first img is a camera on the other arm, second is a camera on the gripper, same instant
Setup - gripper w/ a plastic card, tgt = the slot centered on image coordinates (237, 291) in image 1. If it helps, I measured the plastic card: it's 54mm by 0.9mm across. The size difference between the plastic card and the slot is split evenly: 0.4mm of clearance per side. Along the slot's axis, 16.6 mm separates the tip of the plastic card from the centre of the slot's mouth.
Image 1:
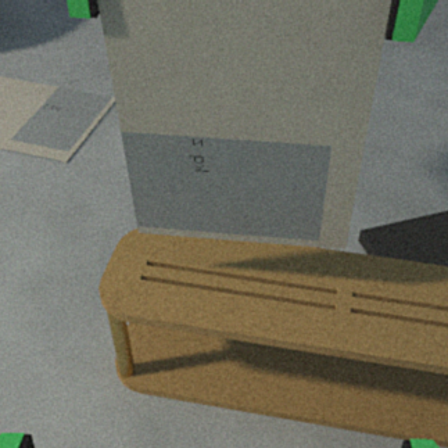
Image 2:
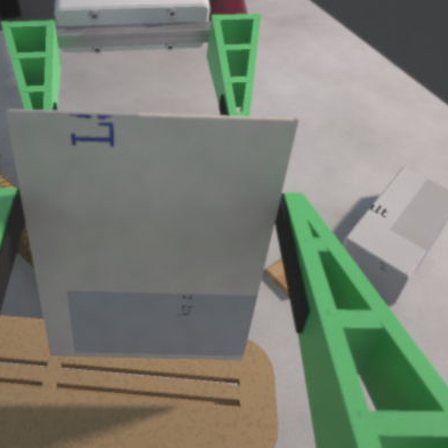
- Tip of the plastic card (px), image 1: (241, 240)
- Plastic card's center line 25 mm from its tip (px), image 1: (240, 161)
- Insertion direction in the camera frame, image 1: [-0.02, 0.64, 0.77]
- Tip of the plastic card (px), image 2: (146, 357)
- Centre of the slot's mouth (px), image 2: (148, 374)
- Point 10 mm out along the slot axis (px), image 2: (148, 358)
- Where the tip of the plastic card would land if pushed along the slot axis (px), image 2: (147, 383)
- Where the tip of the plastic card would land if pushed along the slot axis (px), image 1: (239, 284)
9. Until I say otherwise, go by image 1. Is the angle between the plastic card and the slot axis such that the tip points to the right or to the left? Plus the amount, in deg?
Right, 1 degree
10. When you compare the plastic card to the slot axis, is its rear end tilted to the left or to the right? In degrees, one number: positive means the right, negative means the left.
-1
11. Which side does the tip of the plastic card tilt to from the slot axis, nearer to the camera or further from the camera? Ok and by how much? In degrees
Further, 2 degrees
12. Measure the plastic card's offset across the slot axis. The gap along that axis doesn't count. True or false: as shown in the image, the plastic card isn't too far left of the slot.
True
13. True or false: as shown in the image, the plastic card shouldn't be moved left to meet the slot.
False
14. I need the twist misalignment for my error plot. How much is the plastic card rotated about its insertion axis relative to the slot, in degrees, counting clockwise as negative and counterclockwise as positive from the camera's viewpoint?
4°
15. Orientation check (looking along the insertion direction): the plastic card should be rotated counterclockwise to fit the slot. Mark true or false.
False
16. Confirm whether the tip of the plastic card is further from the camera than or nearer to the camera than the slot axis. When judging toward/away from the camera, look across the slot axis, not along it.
Further
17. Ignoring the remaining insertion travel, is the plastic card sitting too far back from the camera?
Yes.
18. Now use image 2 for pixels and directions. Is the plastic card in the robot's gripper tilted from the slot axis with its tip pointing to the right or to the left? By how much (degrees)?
Left, 1 degree
